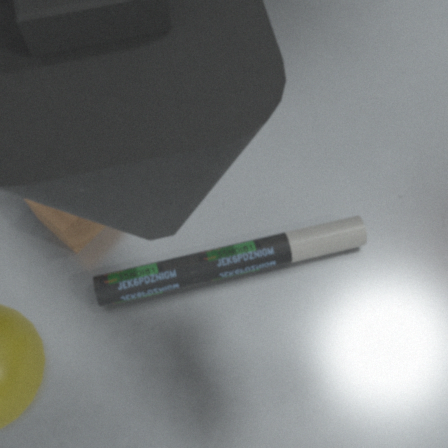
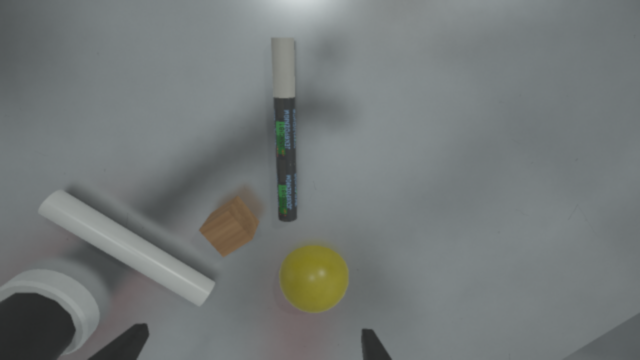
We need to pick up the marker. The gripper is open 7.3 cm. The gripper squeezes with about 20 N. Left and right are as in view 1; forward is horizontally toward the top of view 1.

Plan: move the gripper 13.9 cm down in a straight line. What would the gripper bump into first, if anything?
Nothing
